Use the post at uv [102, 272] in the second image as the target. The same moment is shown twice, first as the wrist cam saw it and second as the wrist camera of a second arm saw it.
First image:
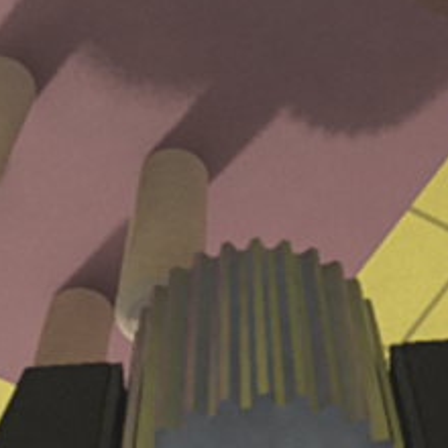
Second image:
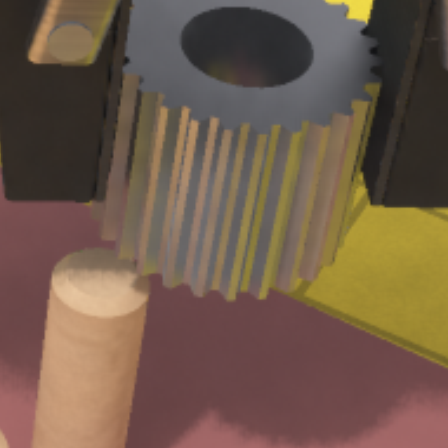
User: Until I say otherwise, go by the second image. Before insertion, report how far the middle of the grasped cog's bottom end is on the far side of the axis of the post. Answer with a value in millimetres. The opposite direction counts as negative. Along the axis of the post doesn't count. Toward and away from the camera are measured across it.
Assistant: 5.0
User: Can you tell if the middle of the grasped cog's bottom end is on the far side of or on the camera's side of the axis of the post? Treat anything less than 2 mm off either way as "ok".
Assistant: Far side
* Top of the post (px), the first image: (158, 320)
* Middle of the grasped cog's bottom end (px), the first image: (257, 341)
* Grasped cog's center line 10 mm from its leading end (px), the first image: (260, 406)
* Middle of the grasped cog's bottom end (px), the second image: (216, 210)
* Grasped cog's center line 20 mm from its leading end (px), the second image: (242, 69)
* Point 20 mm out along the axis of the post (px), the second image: (120, 136)
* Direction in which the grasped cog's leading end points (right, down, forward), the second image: [-0.06, 0.77, 0.64]
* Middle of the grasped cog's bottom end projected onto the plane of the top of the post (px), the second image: (208, 259)
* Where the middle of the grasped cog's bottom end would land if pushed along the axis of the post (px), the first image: (255, 298)
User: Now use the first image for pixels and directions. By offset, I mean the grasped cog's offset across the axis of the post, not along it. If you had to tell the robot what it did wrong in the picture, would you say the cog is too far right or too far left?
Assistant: I'd say it's too far right.
